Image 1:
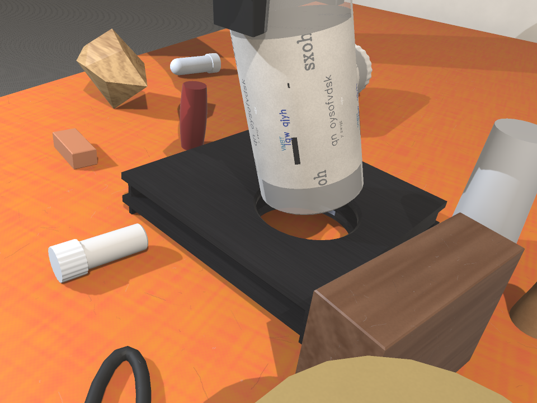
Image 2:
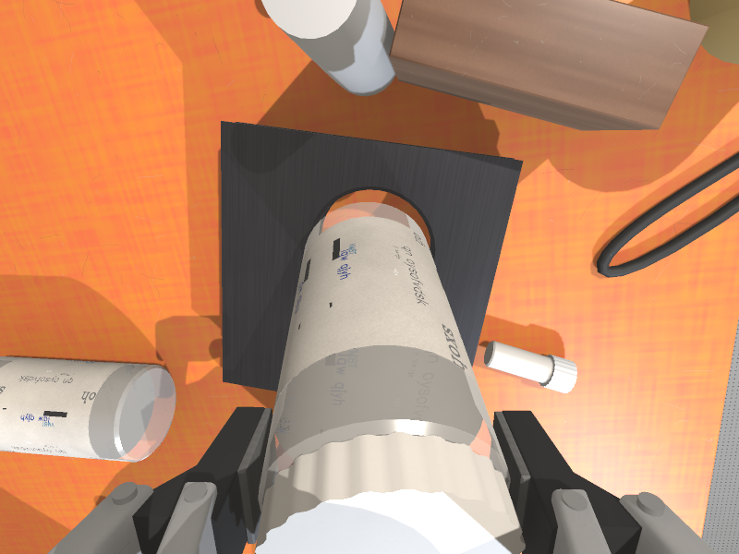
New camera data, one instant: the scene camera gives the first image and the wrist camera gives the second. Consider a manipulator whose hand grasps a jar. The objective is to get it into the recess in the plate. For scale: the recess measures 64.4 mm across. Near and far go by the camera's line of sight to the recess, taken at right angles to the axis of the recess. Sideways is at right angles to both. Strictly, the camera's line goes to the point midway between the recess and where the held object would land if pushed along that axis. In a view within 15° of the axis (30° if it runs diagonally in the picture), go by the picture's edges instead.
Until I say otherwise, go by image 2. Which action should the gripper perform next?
Tilt the jar's rear end 13.0° to the left and 8.6° toward the viewer, pivoting on its leading end. Then guide it straight in.
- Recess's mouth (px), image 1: x=307, y=206
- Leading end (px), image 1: x=311, y=187
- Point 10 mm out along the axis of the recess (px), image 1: x=310, y=193
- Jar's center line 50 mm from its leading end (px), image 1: x=302, y=111
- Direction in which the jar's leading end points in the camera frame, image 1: [0.15, 0.84, 0.52]
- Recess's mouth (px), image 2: x=370, y=251
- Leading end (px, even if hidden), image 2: x=366, y=258
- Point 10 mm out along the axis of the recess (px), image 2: x=368, y=256
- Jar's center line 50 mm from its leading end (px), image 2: x=371, y=320
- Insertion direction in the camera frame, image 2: [0.12, -0.34, 0.93]
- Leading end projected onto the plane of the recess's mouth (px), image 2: x=369, y=251
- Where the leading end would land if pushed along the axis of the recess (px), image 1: x=308, y=206
